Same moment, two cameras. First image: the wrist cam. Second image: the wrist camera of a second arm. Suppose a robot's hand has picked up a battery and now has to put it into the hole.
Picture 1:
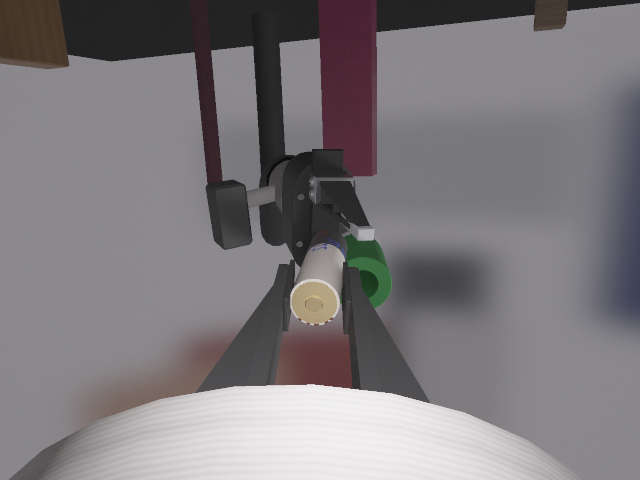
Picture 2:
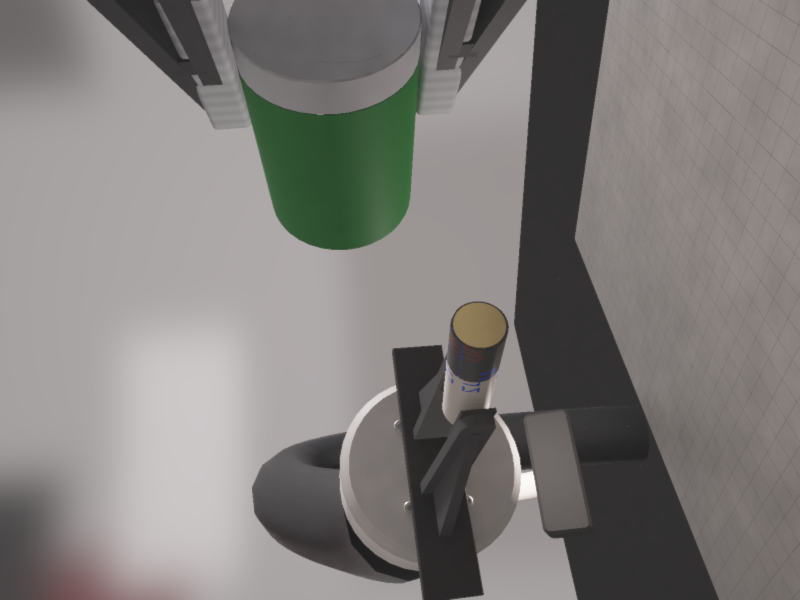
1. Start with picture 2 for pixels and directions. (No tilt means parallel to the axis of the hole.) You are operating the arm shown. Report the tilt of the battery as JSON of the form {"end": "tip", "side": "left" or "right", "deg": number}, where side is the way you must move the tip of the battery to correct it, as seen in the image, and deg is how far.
{"end": "tip", "side": "right", "deg": 3}
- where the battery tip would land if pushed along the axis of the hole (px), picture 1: [328, 222]
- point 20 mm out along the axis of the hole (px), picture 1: [365, 304]

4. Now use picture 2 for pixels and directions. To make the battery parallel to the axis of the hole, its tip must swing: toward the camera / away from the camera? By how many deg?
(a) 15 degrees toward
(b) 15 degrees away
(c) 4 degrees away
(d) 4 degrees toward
d

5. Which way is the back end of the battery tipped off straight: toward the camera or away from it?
The back end is tipped toward the camera.
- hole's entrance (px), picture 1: [362, 285]

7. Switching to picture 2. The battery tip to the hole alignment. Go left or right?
left

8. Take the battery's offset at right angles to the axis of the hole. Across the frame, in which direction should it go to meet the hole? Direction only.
left
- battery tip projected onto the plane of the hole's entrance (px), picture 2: [502, 251]
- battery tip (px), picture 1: [328, 247]
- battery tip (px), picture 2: [479, 324]
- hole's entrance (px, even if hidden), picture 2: [341, 193]
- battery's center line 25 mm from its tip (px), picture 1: [322, 270]
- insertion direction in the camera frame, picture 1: [0.02, -0.33, 0.94]

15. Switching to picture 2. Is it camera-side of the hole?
Yes.
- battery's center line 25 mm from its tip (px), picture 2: [471, 371]

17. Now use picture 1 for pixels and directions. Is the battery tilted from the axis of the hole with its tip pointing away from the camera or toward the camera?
away

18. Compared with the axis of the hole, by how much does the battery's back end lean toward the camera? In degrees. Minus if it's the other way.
3

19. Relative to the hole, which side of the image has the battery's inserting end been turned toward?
Right
